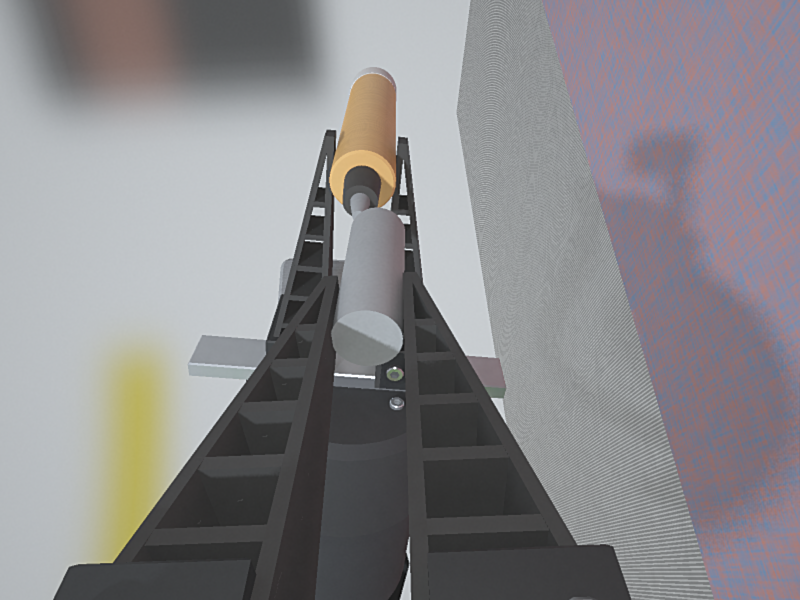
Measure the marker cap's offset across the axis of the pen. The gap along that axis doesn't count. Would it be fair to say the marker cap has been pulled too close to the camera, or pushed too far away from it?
pushed
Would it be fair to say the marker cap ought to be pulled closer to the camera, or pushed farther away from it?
pulled
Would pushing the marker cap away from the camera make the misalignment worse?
Yes
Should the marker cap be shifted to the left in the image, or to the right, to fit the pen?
It should be shifted to the left.
